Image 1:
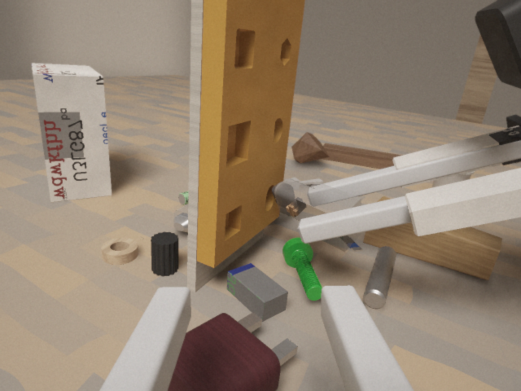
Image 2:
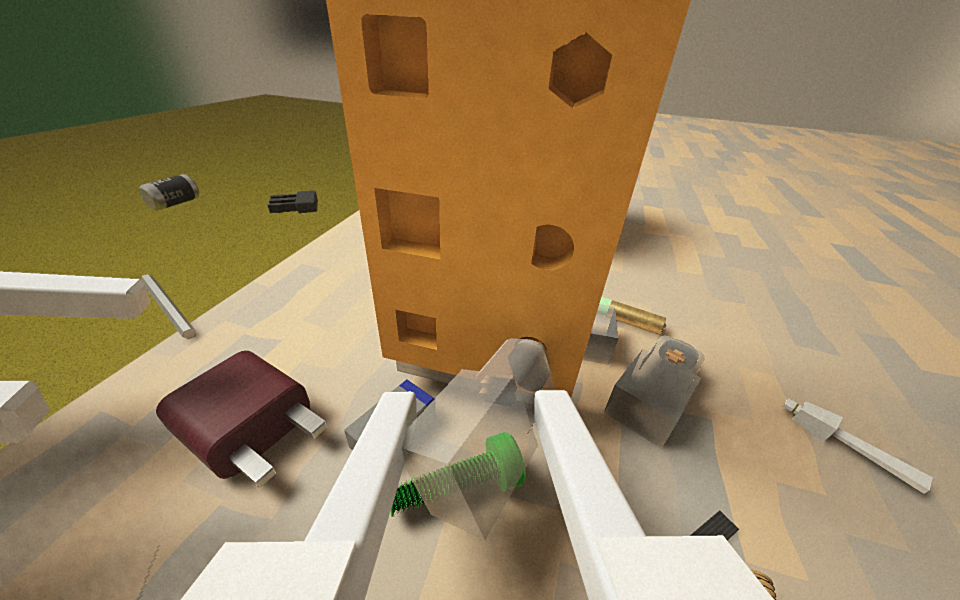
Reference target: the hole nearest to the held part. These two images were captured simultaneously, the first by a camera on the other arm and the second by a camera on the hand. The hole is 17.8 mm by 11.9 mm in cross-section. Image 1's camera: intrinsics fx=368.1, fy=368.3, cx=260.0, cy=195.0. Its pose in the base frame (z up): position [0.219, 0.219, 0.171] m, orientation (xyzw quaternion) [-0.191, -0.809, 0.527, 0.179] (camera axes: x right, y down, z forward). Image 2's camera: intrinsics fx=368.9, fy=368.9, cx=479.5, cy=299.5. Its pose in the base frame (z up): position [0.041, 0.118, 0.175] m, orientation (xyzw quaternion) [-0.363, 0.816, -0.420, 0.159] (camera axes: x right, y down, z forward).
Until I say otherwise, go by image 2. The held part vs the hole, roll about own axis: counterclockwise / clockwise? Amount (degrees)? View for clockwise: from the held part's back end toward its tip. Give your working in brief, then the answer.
Across its tip, its midline runs from (532, 351) to (546, 352)
Matched to the hole, that would run from (532, 348) to (546, 355)
So it's rolled about 25° counterclockwise
Answer: counterclockwise, 25°

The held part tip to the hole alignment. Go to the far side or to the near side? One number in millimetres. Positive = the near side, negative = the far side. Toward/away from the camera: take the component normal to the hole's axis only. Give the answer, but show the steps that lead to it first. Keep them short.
Image 2: tip at (539, 351), hole at (529, 355)
Image 1: tip at (275, 191), hole at (270, 198)
Let g be the gap along the axis, d the offset away from image 2's camera, and s the offset to the right in image 2
s ≈ 3.4 mm
In image 2 it looks -2.0 mm out along the axis: 0.7 g + 0.72 d - 0.01 s = -2.0
In image 1 it looks -5.3 mm across the axis (down is positive): 0.92 d - 0.4 s = -5.3
Solving: g = 1.6 mm, d = -4.3 mm
Answer: -4.3

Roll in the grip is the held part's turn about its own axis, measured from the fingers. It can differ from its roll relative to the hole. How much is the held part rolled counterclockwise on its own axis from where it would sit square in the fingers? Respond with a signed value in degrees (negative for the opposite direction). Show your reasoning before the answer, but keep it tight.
Across its tip, its midline runs from (532, 351) to (546, 352)
Square in the fingers, that would run from (532, 348) to (546, 354)
So it's rolled about 22° counterclockwise
Answer: 22
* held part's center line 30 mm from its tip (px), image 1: (311, 207)
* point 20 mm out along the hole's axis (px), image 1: (298, 206)
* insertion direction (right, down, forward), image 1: [-0.87, -0.25, 0.41]
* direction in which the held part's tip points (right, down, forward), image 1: [-0.70, -0.33, 0.64]
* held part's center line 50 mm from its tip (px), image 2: (459, 463)
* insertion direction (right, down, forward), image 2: [0.26, -0.57, 0.78]
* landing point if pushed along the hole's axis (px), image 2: (540, 348)
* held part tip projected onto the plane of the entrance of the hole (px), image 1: (273, 190)
